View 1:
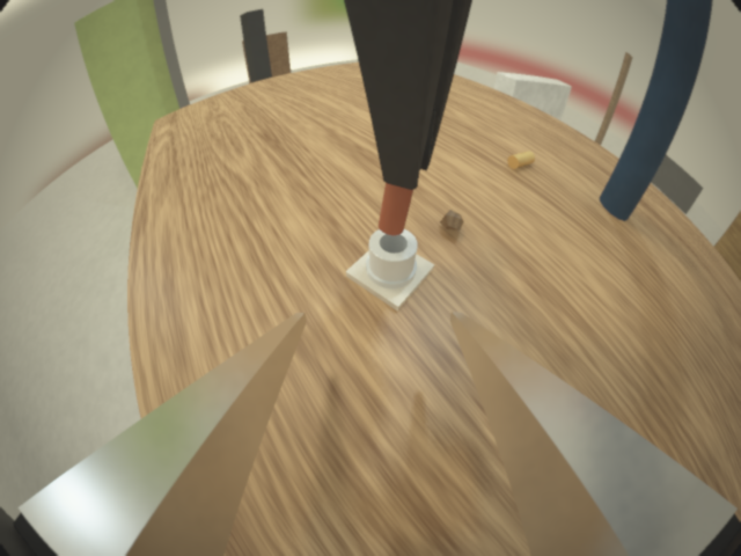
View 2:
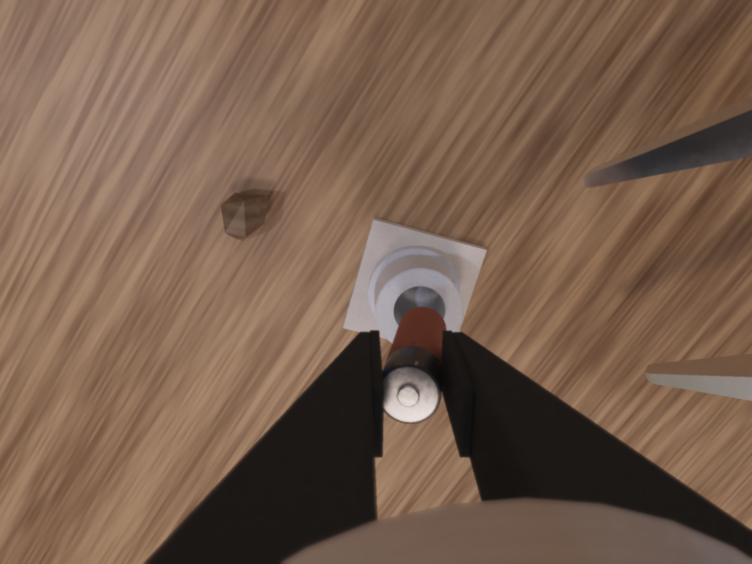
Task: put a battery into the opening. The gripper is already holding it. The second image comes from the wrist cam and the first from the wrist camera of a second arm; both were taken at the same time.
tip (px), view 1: (390, 228)
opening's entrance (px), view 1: (393, 242)
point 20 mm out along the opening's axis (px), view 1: (395, 216)
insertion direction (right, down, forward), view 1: [0.00, 0.60, 0.80]
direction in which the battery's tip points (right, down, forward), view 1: [-0.12, 0.69, 0.71]
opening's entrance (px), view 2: (419, 311)
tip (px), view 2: (422, 329)
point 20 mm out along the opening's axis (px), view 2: (425, 333)
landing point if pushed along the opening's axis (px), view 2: (419, 317)
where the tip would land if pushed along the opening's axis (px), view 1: (389, 241)
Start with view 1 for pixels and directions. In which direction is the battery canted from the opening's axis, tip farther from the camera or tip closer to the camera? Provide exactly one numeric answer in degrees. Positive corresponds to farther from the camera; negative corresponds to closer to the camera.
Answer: -8
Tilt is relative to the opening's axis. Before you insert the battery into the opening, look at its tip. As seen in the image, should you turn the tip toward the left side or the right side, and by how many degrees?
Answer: The right side, 6 degrees
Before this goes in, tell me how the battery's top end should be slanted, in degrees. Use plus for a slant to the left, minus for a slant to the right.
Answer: +6°
